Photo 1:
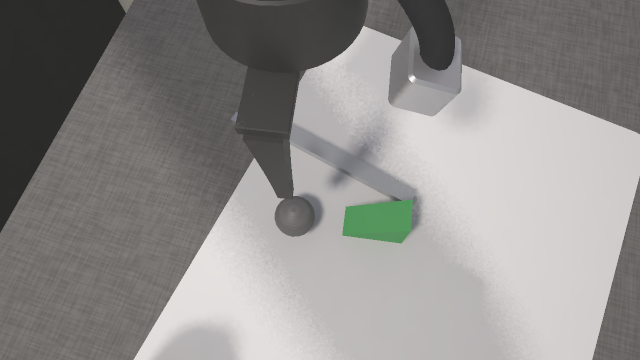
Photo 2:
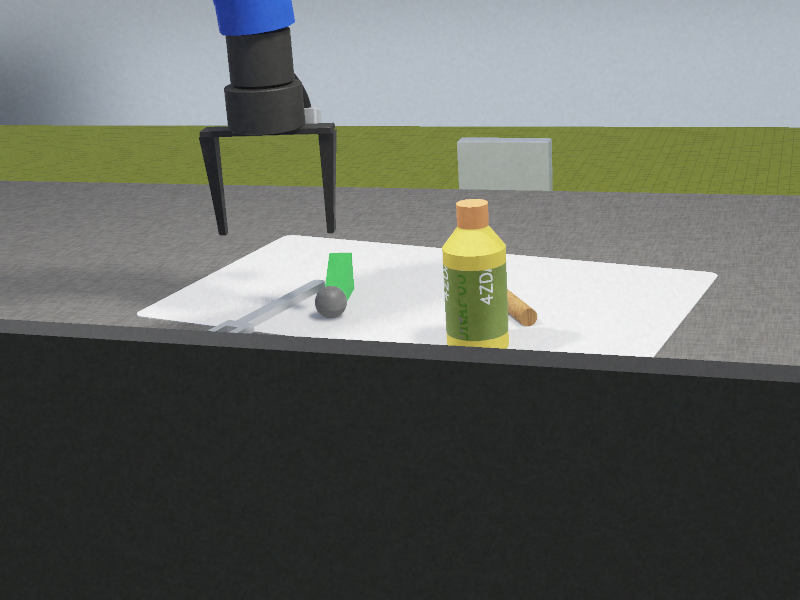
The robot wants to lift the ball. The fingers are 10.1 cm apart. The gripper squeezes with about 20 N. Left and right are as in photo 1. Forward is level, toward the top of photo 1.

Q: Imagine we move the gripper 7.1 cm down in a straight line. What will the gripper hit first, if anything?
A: The ball
